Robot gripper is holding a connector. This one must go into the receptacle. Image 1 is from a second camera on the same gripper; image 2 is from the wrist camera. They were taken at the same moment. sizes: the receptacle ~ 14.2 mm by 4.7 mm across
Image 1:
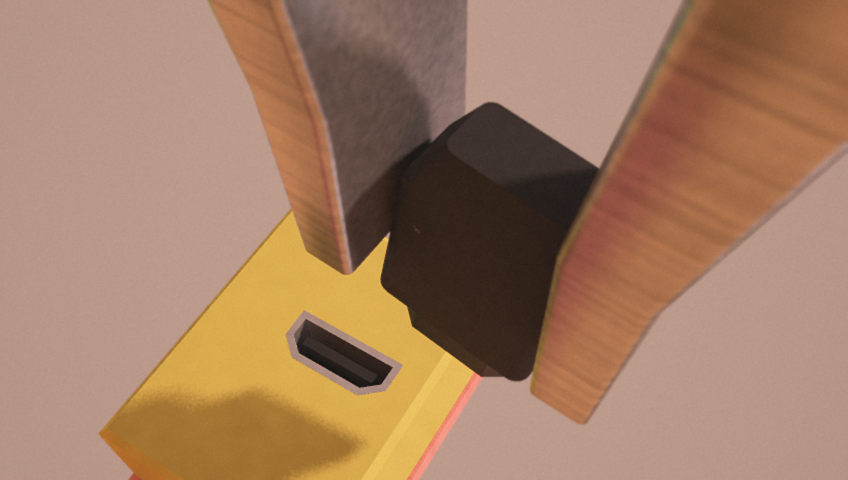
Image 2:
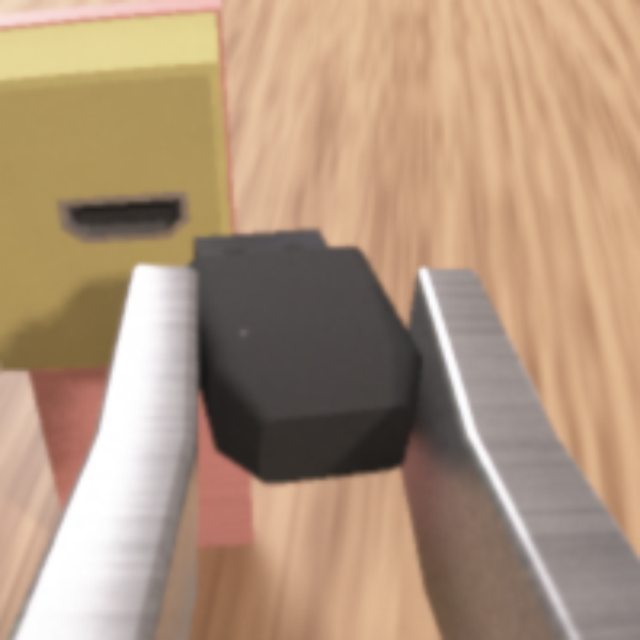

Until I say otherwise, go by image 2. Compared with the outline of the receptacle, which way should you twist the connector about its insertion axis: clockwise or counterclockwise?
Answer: Twist it counterclockwise.
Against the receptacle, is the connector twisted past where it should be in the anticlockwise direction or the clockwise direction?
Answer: clockwise
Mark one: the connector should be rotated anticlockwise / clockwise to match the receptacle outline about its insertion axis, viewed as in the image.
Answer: anticlockwise
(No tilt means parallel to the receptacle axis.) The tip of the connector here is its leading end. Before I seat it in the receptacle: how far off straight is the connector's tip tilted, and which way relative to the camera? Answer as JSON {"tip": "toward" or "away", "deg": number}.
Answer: {"tip": "away", "deg": 4}
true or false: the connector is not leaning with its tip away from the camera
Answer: false
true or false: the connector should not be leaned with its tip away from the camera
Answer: true
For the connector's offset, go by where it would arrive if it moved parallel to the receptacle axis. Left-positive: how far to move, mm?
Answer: 15.4 mm
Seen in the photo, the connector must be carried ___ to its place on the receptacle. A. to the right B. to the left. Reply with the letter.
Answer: B
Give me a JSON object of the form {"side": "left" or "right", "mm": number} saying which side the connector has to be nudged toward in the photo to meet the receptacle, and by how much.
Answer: {"side": "left", "mm": 15.4}
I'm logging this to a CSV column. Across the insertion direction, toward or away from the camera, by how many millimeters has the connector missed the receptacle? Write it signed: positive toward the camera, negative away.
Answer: 5.4
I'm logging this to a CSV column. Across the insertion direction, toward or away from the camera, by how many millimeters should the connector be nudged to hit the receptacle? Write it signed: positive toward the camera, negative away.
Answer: -5.4
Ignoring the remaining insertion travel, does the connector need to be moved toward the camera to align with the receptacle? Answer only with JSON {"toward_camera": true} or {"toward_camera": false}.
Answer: {"toward_camera": false}
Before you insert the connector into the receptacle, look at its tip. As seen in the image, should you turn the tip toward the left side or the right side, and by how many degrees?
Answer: The right side, 9 degrees
